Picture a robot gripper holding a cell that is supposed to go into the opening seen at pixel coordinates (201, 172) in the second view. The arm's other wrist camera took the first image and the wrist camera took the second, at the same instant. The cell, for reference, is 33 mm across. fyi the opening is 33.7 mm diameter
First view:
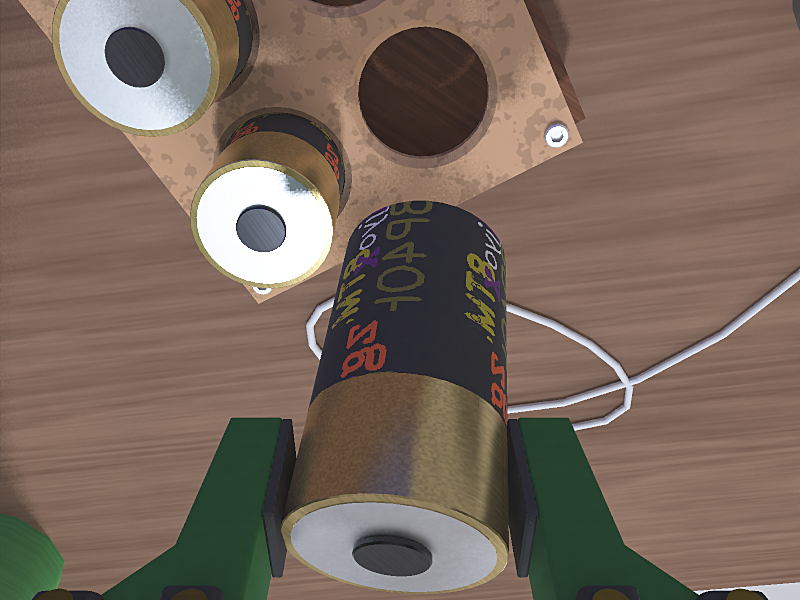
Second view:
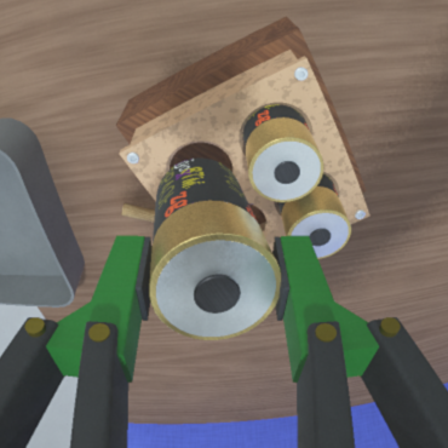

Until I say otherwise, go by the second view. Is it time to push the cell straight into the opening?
No. Swing the cell's tail end 5° to the left and 14° further from the camera, pivoting on its tip. Shift the cell 20 mm further from the camera. Then slide it straight in.
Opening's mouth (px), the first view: (423, 98)
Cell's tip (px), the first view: (425, 263)
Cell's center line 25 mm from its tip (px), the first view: (414, 357)
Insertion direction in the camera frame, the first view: [0.00, -0.53, 0.85]
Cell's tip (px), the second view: (199, 198)
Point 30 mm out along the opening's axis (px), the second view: (199, 207)
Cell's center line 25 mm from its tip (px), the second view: (204, 227)
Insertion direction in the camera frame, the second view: [0.00, -0.53, 0.85]
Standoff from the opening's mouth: 50 mm
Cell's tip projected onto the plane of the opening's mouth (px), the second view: (202, 138)
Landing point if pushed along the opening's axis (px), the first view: (419, 173)
